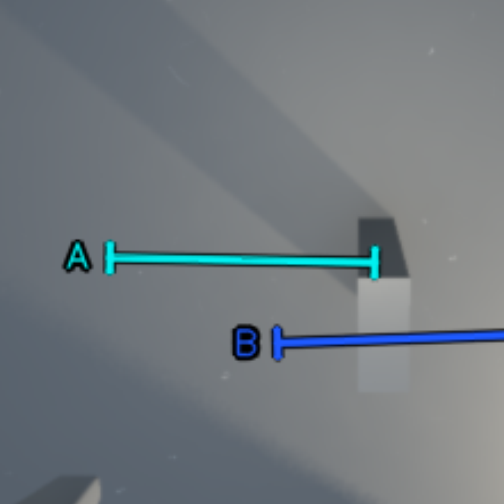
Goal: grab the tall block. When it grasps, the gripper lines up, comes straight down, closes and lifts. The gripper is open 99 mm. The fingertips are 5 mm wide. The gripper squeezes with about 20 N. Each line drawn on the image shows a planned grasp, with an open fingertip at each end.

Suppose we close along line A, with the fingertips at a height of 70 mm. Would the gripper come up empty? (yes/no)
yes
